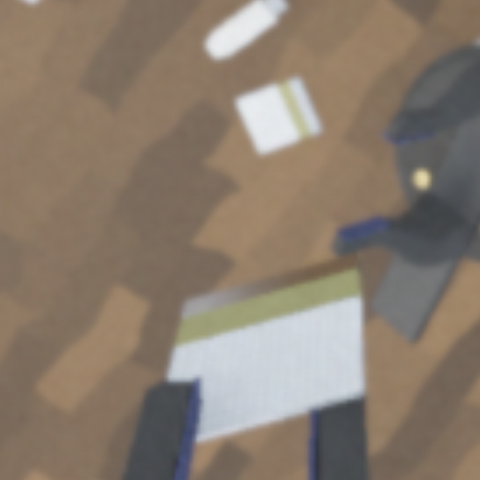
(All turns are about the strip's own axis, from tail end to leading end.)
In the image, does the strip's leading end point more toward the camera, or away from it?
away
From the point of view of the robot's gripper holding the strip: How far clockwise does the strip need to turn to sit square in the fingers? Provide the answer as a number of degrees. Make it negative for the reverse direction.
17.9
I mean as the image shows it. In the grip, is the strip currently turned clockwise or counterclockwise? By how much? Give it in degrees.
17.9° counterclockwise
